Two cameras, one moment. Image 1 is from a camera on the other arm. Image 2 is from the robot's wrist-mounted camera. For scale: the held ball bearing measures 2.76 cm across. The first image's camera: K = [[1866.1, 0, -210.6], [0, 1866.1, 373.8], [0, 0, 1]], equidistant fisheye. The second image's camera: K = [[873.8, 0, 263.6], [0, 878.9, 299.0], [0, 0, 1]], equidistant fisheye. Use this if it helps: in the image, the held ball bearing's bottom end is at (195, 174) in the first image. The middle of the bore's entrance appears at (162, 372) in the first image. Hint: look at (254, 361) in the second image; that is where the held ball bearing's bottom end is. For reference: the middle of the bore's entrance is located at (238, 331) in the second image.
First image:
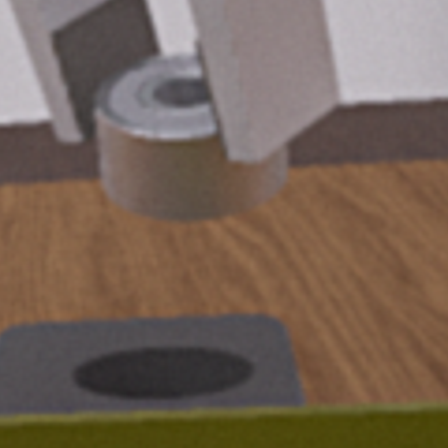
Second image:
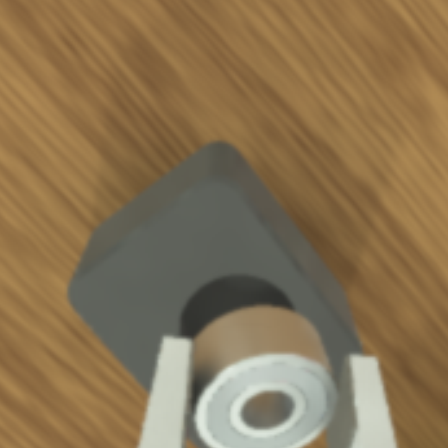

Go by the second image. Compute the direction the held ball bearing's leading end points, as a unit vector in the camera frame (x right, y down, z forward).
[-0.19, -0.61, 0.77]
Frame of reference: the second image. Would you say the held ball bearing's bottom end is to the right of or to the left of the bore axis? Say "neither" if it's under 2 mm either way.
right
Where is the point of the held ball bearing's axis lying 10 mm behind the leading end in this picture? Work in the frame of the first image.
(190, 114)
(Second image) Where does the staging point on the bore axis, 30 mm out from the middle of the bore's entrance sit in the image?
(240, 394)
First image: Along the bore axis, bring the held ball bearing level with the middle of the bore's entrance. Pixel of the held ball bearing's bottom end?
(203, 363)
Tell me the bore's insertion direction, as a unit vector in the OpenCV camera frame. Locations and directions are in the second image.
[-0.04, -0.39, 0.92]
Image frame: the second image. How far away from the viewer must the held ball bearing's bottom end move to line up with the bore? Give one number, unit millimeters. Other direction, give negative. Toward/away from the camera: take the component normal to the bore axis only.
+7
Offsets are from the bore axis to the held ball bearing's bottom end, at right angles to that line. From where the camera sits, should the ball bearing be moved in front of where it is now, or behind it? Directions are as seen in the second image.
behind
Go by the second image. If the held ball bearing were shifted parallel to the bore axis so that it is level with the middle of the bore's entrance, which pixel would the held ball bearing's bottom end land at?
(250, 303)
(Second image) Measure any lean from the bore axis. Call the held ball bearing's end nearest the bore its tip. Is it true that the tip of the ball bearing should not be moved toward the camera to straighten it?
Yes
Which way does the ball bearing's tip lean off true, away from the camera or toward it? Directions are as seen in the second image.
Toward
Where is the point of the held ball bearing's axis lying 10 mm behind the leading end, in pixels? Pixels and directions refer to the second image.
(263, 396)
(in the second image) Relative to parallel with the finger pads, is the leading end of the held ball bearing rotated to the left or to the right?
left
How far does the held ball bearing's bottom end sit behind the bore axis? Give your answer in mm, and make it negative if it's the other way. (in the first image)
+4
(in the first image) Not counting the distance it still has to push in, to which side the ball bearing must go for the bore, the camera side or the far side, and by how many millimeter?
To the camera side, 4 mm.
